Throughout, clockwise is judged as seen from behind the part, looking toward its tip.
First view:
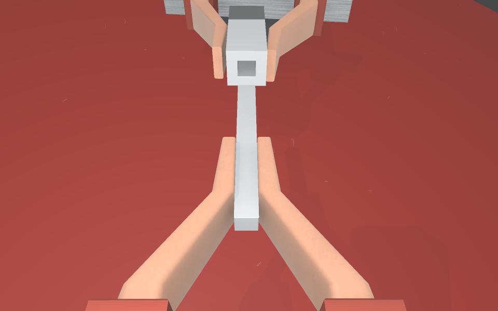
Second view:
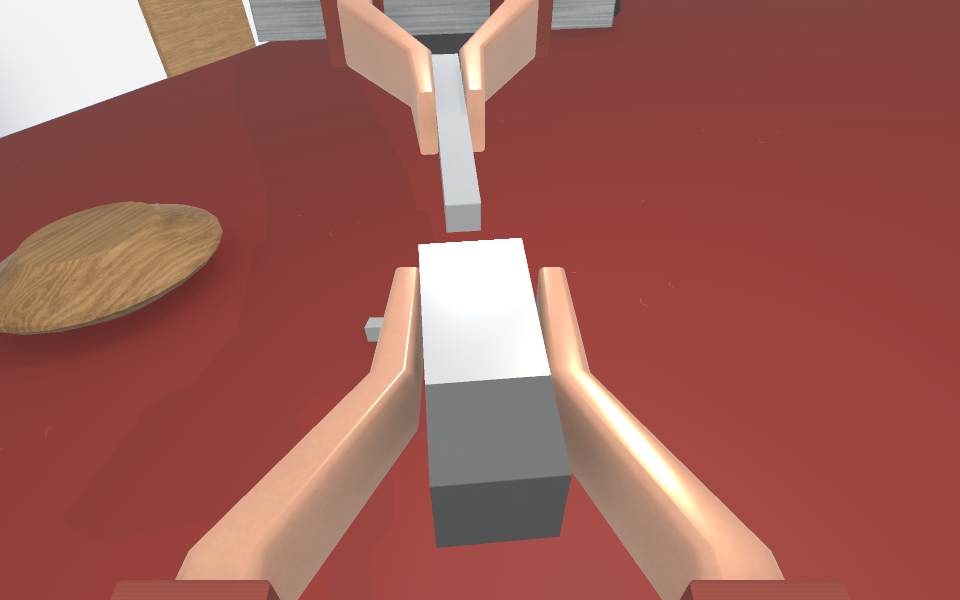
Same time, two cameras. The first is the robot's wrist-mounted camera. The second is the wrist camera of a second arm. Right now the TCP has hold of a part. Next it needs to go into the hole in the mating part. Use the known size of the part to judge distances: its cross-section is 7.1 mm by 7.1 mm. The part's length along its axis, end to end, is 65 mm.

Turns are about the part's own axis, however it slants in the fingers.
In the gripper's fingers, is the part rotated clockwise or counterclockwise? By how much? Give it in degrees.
0.0°
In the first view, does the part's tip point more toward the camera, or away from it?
away
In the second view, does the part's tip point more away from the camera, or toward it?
toward
